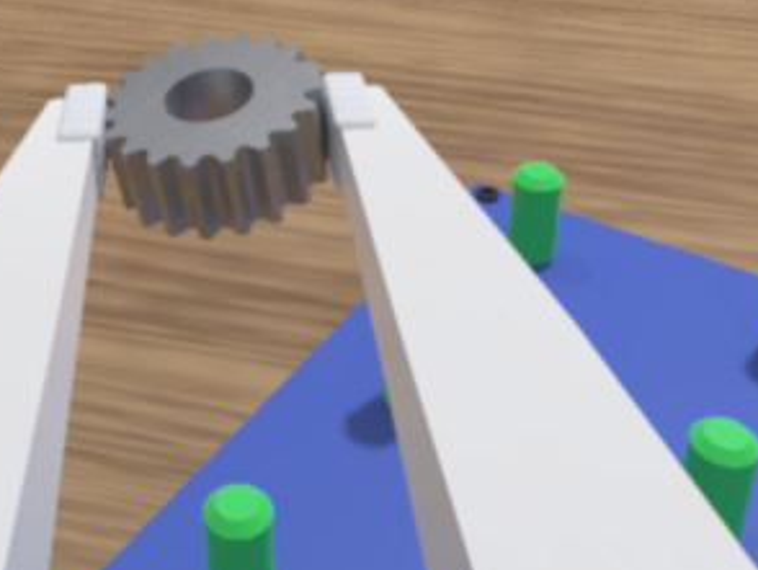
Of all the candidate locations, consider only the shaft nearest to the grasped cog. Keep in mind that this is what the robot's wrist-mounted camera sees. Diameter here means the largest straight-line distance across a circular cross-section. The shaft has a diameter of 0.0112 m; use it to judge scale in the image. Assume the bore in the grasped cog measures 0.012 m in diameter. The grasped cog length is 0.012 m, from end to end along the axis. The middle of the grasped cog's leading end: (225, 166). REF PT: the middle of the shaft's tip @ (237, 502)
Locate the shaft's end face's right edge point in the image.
(260, 501)
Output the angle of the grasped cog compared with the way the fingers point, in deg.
80°
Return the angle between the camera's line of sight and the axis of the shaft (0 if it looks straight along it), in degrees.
42°
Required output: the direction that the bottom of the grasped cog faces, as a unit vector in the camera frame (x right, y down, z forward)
[0.18, 0.82, 0.54]
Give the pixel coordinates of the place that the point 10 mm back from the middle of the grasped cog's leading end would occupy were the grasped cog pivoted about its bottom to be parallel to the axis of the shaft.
(222, 101)
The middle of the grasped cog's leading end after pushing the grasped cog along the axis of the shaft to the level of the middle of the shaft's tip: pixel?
(239, 506)
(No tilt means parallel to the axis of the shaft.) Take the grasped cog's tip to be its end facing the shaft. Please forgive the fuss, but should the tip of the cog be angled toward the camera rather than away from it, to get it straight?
Yes
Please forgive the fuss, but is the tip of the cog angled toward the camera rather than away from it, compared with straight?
No
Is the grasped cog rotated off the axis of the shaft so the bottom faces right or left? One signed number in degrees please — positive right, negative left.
+8
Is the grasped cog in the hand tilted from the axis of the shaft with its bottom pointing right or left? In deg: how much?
right, 8°
